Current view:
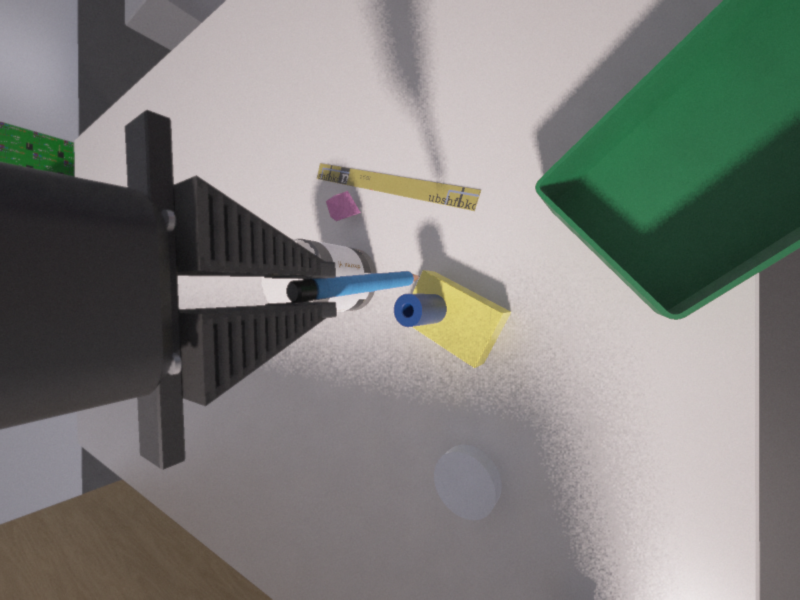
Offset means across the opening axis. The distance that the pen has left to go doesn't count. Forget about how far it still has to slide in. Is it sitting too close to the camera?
Yes
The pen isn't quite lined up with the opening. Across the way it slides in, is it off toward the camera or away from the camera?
toward
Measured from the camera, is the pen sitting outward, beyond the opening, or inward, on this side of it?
Inward
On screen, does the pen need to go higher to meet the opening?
No
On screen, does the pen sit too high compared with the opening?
Yes
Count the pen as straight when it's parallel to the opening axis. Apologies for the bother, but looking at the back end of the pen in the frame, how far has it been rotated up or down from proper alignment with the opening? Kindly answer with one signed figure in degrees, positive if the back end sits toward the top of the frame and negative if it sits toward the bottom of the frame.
-6°
